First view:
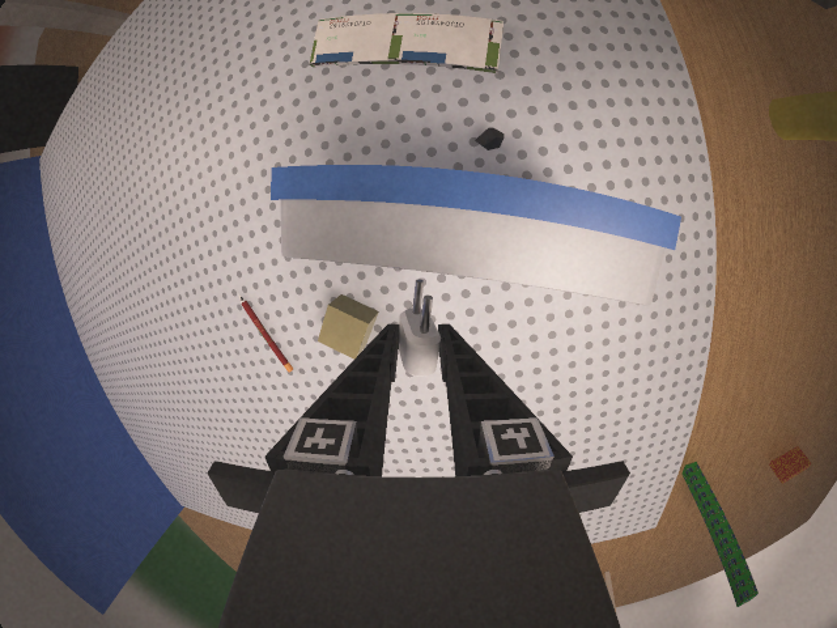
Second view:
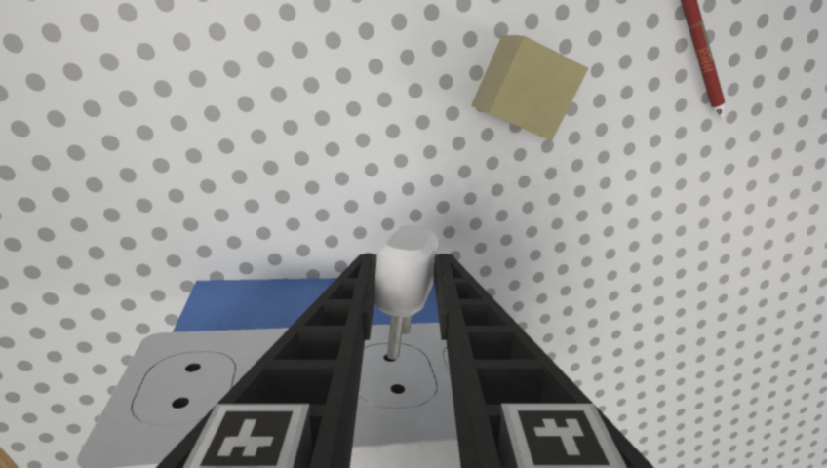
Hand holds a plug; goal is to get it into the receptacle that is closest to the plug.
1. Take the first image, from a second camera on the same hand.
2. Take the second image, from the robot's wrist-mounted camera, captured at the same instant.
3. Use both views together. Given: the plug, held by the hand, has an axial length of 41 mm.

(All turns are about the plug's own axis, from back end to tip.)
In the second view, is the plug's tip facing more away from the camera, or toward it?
Away
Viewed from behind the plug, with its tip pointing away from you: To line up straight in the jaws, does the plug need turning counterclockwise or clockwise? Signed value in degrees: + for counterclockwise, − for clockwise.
11.7
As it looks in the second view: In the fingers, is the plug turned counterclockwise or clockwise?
Clockwise
